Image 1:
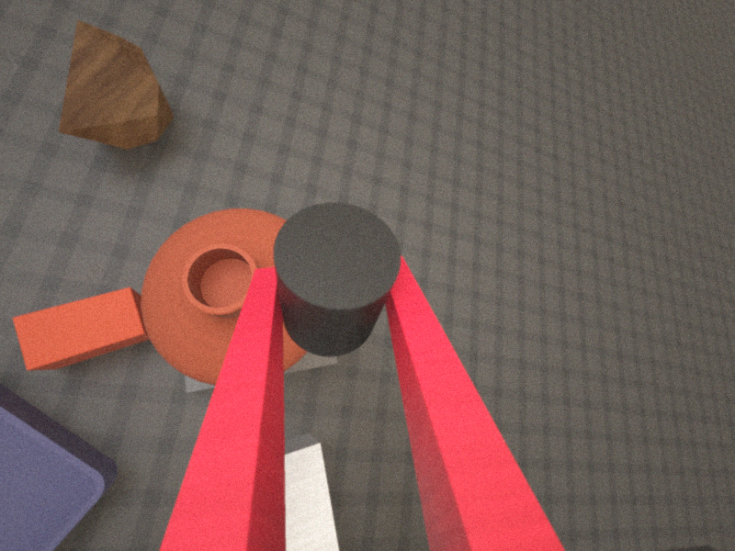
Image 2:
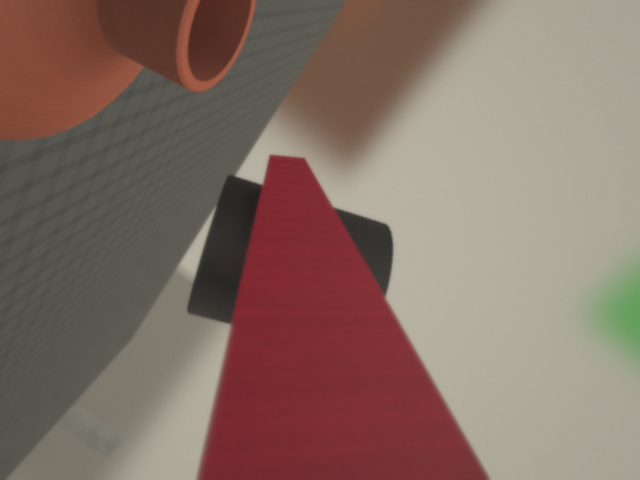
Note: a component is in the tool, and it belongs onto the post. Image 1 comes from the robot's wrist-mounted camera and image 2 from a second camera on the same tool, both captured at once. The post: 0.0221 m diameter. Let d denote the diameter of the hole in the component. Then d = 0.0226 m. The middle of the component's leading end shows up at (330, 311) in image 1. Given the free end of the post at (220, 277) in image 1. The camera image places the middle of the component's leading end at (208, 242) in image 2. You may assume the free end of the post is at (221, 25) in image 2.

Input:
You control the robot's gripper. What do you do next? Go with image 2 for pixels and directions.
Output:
Swing the component's tail end 10° toward the bottom of the picture and 15° to the near side, pivoting on its leading end. Shift the component 32.7 mm toward the top of the picture and 9.3 mm to the near side. Then slide it straight on.
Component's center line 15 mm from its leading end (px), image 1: (333, 286)
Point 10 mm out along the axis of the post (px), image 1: (210, 270)
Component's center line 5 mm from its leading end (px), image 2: (235, 250)
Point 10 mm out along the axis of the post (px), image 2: (278, 54)
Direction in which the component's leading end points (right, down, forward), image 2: [-0.94, -0.28, -0.18]
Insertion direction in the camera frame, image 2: [-0.88, -0.47, 0.06]
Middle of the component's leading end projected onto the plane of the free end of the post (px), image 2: (155, 214)
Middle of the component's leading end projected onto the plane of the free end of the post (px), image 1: (327, 315)
